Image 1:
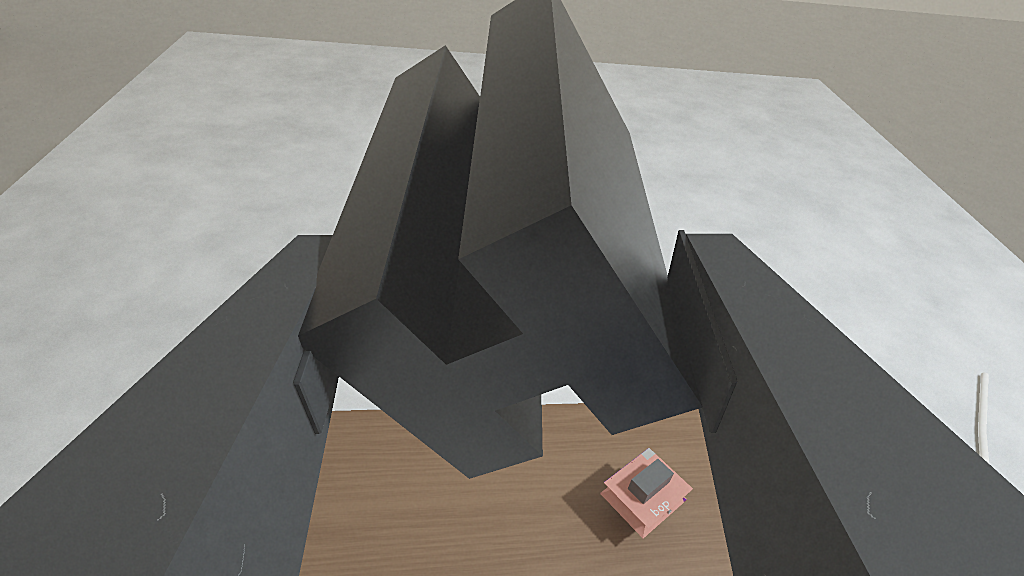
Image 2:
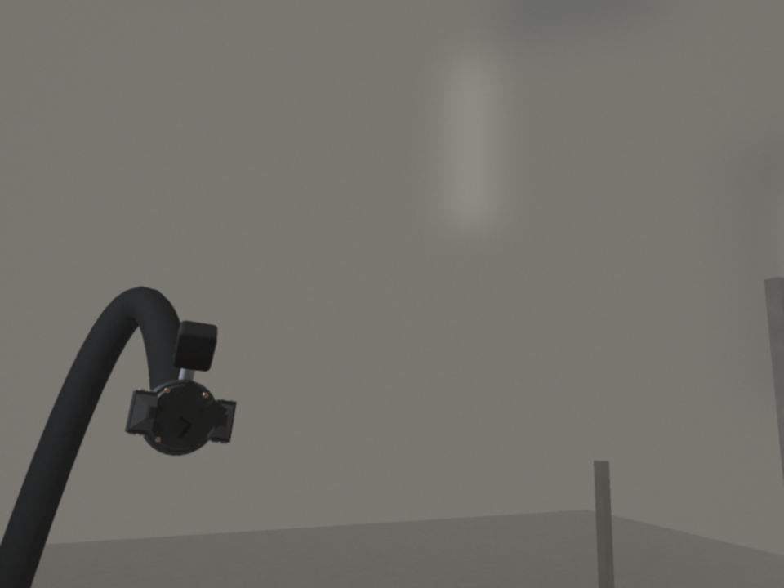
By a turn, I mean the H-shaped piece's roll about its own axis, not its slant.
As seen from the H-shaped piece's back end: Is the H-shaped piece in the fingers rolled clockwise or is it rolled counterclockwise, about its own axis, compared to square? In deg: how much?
counterclockwise, 31 degrees
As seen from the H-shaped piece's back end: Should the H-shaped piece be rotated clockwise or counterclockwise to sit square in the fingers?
clockwise
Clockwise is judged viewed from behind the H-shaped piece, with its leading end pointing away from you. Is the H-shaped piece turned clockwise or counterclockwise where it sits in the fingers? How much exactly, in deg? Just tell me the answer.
counterclockwise, 31 degrees
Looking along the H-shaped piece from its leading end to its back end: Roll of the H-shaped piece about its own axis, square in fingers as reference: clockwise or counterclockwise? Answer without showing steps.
clockwise
